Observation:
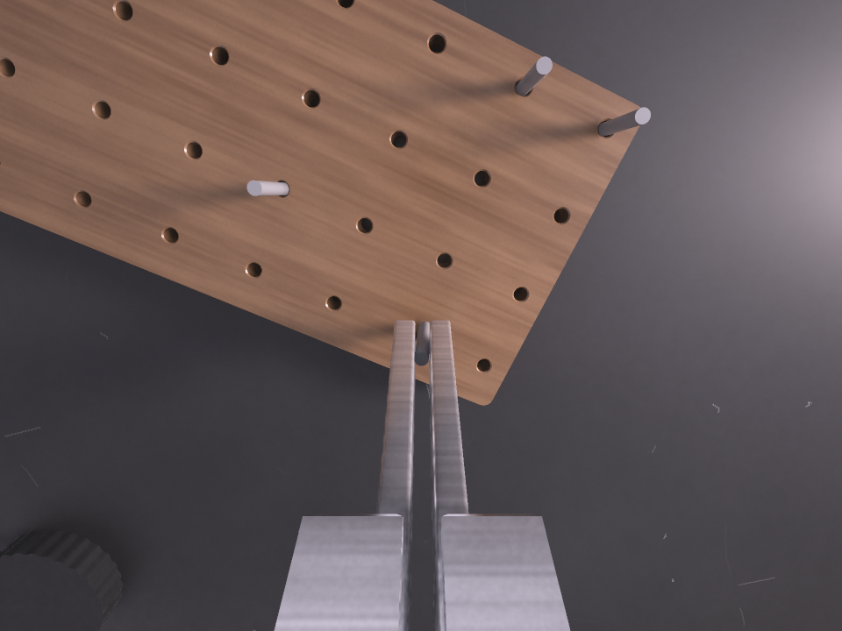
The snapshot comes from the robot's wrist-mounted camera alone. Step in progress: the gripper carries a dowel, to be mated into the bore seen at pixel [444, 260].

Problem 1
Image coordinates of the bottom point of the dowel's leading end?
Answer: (424, 332)

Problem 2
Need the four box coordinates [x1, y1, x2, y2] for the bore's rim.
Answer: [437, 253, 451, 267]

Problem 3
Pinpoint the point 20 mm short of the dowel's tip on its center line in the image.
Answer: (422, 345)

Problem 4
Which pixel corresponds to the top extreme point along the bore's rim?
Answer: (444, 253)

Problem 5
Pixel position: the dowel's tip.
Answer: (424, 326)

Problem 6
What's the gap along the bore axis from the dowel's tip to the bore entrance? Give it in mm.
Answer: Can't tell exactly from nearly end-on: roughly 0 to 14 mm. A look from the side would help.

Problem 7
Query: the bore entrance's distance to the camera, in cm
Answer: 14.4 cm

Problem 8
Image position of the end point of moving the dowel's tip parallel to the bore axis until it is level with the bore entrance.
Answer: (424, 326)

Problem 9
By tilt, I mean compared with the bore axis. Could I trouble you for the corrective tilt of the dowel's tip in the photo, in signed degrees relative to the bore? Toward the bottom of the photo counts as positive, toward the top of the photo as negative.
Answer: -2°

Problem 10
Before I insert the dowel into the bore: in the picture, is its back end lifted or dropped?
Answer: Lifted

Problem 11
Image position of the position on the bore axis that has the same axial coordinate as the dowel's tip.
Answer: (444, 261)

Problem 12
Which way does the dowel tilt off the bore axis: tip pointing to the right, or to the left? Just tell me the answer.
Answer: right

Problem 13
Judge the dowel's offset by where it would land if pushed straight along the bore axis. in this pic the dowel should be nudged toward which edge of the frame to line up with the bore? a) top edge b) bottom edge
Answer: a

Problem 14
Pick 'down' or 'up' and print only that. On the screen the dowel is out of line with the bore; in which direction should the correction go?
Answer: up
